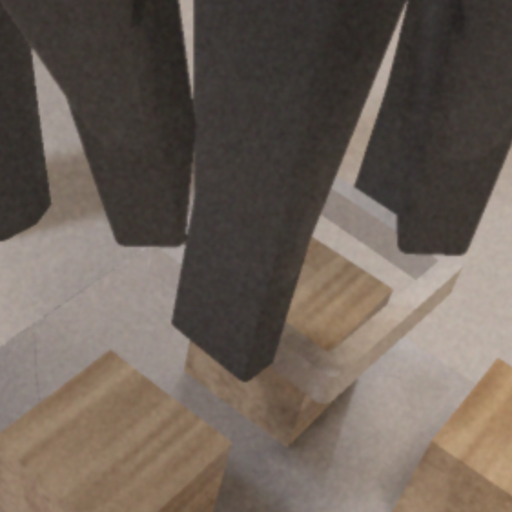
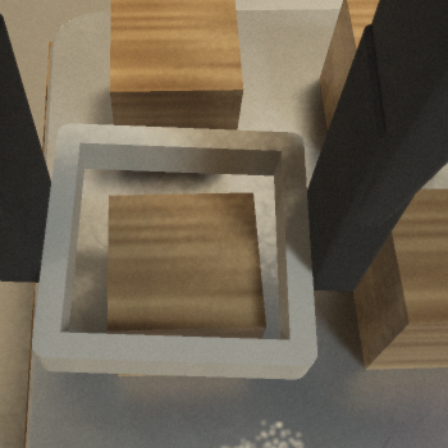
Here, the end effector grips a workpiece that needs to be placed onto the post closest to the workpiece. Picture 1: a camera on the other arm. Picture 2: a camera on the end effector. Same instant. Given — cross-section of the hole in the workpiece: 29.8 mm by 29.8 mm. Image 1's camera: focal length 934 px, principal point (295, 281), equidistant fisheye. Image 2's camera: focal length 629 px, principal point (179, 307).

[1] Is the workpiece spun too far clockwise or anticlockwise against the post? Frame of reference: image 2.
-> clockwise

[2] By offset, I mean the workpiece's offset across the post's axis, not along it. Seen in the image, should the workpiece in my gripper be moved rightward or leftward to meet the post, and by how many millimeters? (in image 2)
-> Rightward, 1.0 mm

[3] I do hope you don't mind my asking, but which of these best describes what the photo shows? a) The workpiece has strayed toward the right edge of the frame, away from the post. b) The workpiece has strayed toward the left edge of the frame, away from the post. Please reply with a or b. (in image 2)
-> b
